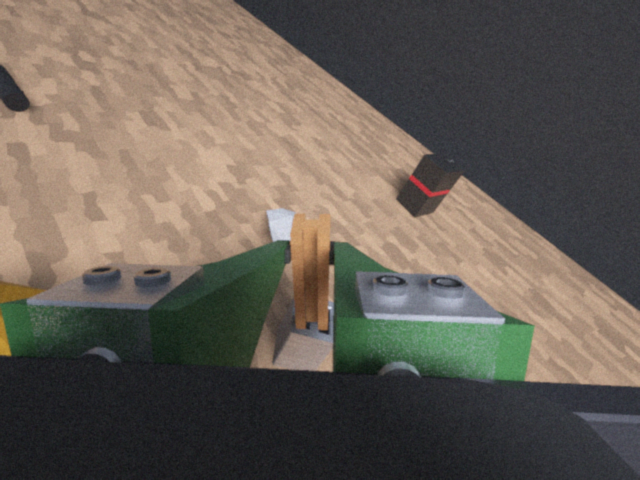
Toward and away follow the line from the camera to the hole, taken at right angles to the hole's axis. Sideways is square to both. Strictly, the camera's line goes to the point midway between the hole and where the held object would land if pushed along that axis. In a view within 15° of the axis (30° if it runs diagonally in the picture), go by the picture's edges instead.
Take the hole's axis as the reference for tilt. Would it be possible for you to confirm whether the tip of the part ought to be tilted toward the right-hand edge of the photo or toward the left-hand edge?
It ought to be tilted toward the left-hand edge.
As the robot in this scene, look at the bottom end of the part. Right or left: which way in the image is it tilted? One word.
right
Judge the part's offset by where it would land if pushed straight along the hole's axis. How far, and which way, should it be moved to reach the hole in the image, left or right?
1.3 mm right
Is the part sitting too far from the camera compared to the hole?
No
